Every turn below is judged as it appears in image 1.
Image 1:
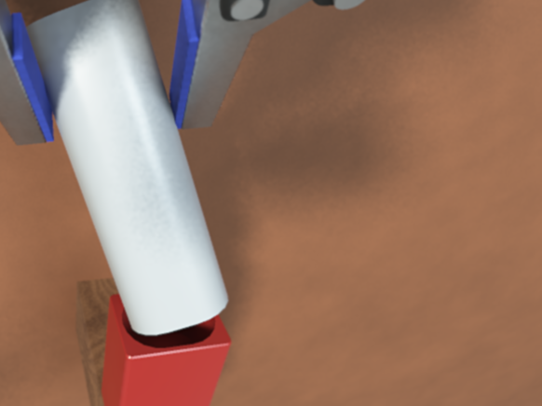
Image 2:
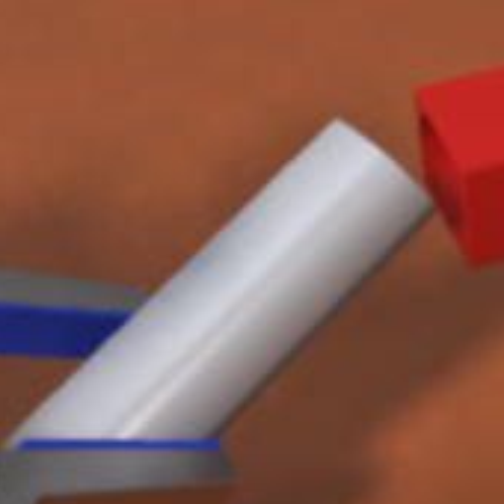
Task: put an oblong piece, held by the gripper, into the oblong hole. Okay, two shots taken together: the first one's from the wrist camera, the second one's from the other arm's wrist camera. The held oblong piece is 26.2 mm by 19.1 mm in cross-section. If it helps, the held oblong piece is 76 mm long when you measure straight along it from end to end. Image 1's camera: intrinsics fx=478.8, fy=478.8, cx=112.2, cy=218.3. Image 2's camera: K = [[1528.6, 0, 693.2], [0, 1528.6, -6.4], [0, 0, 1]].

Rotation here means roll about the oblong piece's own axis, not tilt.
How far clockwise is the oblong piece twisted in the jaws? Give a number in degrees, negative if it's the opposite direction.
1
